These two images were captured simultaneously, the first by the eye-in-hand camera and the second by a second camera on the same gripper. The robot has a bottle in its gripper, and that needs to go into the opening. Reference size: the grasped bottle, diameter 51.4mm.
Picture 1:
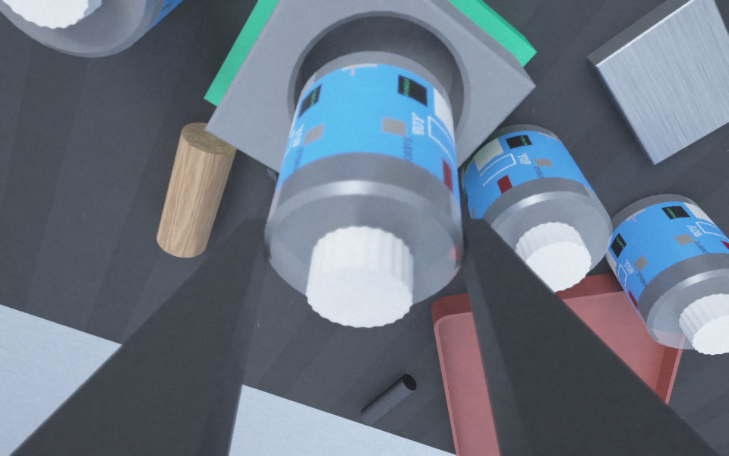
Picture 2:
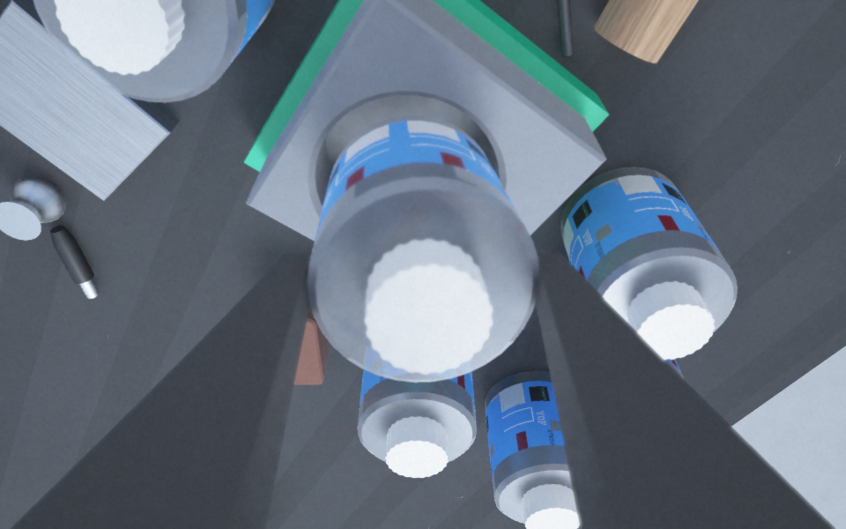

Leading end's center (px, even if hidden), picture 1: (374,119)
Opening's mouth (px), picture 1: (378,107)
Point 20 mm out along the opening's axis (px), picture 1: (380,133)
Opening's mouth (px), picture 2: (407,187)
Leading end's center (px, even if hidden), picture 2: (412,197)
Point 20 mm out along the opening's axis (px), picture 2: (405,221)
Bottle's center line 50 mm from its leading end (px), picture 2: (422,270)
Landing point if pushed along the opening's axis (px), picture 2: (412,184)
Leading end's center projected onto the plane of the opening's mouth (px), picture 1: (374,109)

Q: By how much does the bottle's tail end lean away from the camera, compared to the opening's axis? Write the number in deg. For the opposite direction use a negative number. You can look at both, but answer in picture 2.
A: -11

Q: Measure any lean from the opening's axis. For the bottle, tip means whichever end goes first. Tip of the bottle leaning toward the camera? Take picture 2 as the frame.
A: No

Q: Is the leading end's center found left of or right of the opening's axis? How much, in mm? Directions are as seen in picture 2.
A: Right, 2 mm

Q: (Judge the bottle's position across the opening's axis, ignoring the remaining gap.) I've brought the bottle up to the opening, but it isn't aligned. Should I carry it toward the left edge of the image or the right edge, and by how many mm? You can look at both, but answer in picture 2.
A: The left edge, 2 mm

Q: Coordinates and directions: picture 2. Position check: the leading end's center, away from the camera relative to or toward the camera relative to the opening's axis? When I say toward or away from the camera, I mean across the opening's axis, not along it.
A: Toward

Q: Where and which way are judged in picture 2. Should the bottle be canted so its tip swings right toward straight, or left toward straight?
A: Right

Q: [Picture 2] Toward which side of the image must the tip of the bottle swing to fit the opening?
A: Right

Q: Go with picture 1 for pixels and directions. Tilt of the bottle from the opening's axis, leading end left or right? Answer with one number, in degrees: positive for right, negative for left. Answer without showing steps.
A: 4
